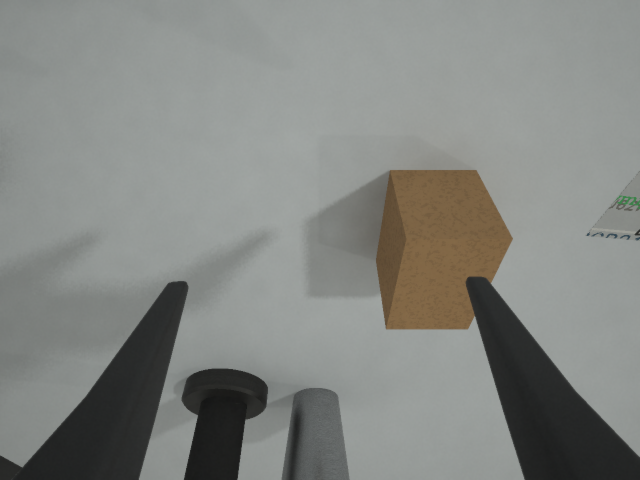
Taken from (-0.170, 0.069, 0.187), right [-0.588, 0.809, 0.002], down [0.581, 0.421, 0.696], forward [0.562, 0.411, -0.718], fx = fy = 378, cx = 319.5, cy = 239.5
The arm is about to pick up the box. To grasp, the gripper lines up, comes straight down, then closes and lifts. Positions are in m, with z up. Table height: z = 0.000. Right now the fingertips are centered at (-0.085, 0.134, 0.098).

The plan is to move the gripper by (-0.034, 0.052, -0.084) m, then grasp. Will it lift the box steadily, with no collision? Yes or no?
No
